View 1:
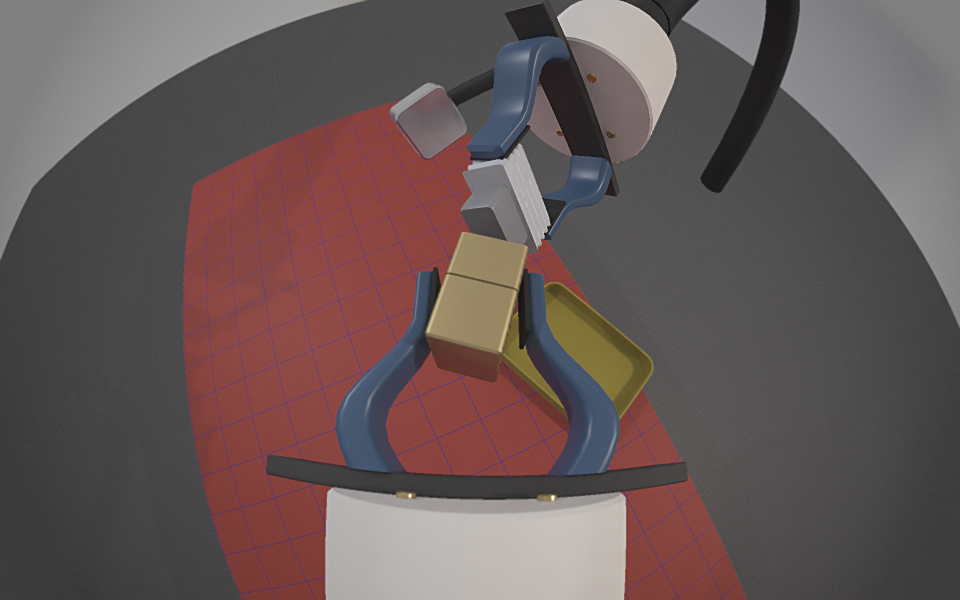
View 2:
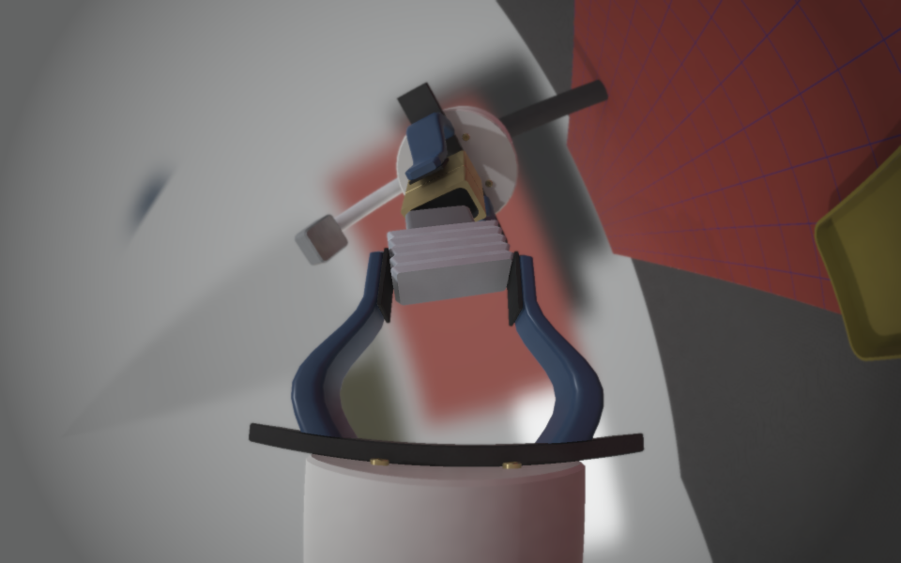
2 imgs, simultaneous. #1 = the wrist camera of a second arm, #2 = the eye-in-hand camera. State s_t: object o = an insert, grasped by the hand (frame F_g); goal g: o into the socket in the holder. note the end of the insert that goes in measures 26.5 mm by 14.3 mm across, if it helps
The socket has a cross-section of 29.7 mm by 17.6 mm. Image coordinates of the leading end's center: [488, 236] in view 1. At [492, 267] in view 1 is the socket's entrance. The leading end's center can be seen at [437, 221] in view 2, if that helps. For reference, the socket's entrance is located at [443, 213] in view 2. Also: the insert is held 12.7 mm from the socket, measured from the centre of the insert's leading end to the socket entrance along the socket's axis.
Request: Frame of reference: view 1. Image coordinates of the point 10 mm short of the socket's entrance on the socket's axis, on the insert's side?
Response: [499, 244]
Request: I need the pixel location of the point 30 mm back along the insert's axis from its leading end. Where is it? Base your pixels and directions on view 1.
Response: [515, 192]
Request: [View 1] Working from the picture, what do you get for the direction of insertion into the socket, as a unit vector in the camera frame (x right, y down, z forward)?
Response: [-0.26, 0.86, -0.43]
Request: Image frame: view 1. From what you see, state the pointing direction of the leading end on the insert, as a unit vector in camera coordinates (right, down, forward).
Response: [-0.40, 0.74, -0.55]
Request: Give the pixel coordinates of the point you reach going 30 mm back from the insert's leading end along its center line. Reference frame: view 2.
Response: [452, 272]
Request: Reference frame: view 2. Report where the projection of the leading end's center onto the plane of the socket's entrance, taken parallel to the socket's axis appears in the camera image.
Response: [438, 205]
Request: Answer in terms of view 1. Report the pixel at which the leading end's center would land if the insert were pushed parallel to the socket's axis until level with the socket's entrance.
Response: [479, 264]
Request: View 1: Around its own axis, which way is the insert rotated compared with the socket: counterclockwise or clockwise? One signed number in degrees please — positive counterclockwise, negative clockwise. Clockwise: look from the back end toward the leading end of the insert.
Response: -29
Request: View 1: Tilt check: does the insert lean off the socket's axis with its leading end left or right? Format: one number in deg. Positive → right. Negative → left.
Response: -10
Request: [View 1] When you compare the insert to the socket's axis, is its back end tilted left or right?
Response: Right
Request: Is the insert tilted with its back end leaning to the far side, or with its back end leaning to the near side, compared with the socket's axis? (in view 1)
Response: Far side
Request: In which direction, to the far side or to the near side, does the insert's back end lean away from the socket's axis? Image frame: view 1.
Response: Far side
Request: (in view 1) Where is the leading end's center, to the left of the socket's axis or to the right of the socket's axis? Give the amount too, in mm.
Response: Left, 4.7 mm
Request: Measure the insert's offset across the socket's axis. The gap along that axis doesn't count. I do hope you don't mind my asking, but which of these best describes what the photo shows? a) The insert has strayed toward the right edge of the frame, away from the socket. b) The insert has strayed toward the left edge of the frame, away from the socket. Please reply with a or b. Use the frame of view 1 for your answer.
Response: b
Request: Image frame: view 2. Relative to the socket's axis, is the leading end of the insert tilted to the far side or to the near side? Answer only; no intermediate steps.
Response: Near side
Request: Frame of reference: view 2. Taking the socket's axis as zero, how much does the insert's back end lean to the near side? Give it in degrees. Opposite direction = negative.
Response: -3
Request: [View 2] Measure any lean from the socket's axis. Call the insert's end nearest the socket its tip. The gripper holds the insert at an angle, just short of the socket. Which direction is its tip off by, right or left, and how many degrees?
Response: Left, 12 degrees
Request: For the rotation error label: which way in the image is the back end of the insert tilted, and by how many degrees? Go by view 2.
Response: Right, 12°
